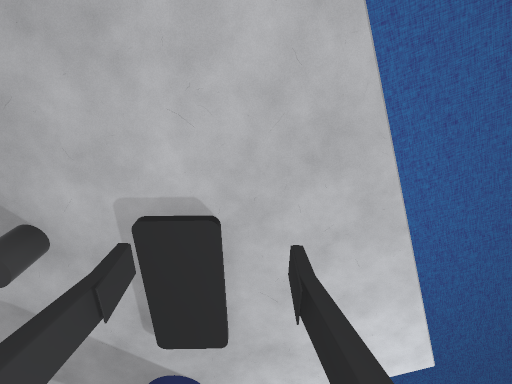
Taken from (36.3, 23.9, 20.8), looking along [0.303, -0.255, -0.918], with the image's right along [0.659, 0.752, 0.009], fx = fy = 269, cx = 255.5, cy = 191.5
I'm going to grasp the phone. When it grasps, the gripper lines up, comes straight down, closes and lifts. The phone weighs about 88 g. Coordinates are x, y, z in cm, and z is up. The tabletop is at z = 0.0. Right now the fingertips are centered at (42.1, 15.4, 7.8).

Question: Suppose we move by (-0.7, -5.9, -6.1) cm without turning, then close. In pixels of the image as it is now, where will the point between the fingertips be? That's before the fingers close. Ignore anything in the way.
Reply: (166, 247)

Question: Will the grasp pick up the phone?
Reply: No

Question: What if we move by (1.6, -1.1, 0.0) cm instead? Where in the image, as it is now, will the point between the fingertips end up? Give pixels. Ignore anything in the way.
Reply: (217, 285)

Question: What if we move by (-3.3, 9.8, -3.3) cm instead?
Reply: (299, 95)

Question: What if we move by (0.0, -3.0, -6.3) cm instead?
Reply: (197, 231)

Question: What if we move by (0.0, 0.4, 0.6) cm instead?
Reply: (214, 262)

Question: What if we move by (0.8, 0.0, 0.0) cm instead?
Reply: (221, 267)

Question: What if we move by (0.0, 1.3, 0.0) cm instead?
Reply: (227, 247)

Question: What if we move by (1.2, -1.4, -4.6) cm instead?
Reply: (218, 240)

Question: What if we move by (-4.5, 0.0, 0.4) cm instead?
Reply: (149, 211)
